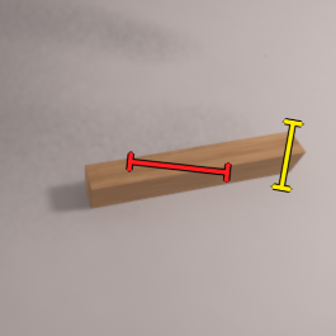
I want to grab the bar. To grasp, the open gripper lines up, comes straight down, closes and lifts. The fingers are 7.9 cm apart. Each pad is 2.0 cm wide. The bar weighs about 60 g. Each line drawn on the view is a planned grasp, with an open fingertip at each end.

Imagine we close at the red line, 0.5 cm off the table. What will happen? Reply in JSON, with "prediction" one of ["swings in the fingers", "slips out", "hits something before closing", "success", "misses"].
{"prediction": "hits something before closing"}
